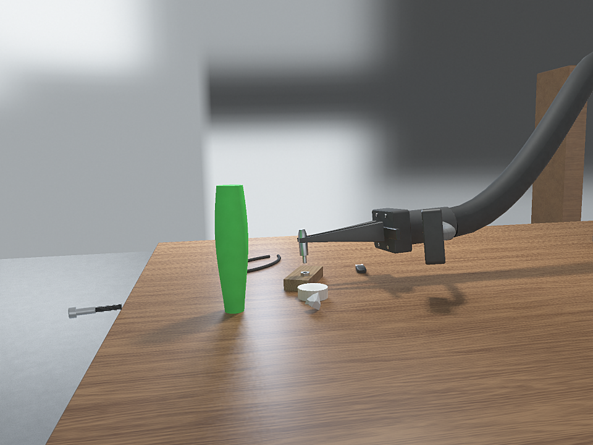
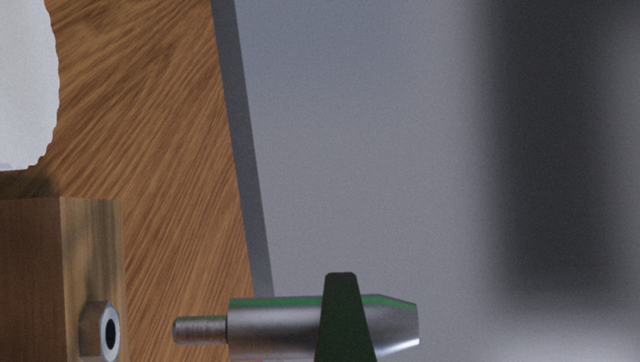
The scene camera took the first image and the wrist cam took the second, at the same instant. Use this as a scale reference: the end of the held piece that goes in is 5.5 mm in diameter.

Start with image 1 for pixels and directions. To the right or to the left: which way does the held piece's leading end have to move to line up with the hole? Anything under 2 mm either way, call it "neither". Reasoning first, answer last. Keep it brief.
Tip at (304, 263), hole at (305, 272)
Gap along the axis ≈ 12.5 mm
Pushed straight in, it lands at (305, 272)
Its miss has a component of 0.0 px to the left
Scale that way ≈ 0.74 px/mm
Offset = 0.0 / 0.74 = 0.0 mm
=> neither
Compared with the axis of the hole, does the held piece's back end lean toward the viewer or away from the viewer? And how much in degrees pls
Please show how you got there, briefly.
If it were straight, the held piece would be seen about 78° from end-on
It's seen about 81° from end-on
Its back end leans 81 - 78 = 3° away from the viewer, so its tip points toward the viewer
=> away, 3°
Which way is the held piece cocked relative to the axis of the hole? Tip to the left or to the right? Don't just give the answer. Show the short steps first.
Tip at (304, 263)
30 mm back along its center line: (302, 241)
If it were straight, that would be at (304, 241)
The difference has a component of 1.5 px to the left
At about 0.74 px/mm, that's 1.5 / 0.74 = 2.0 mm
Its back end leans asin(2.0 / 30) = 4° that way, so its tip points to the right
=> right
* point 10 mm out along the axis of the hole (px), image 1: (304, 265)
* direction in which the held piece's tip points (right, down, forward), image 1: [0.09, 0.99, 0.08]
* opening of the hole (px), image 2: (110, 334)
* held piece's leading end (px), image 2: (173, 330)
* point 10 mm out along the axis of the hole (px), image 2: (161, 331)
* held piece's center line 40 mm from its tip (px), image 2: (383, 325)
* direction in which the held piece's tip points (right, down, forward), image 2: [-1.00, 0.03, 0.01]
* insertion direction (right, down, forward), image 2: [-0.99, 0.07, 0.09]
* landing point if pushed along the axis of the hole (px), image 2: (110, 334)
